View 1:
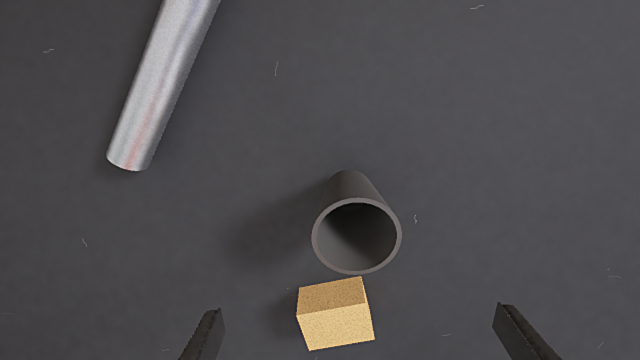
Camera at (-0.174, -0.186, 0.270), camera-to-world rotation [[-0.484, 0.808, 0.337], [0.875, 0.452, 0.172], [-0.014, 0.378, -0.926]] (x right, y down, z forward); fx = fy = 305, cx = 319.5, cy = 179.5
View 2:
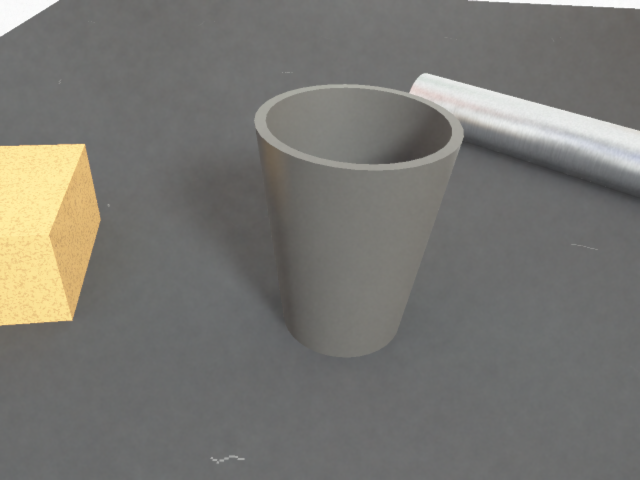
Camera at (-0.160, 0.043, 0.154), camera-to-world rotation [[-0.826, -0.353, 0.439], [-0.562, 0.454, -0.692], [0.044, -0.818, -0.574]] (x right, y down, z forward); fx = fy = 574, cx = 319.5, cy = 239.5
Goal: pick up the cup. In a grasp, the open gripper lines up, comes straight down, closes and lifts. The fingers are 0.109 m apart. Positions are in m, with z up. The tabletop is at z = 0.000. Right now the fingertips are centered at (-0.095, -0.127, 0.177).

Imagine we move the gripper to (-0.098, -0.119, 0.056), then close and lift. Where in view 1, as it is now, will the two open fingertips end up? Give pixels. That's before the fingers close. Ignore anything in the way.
(282, 195) and (424, 191)

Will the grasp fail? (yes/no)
yes

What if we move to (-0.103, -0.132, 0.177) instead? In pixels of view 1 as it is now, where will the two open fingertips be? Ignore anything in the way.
(219, 301) and (498, 295)

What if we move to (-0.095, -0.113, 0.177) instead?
(255, 332) and (521, 327)
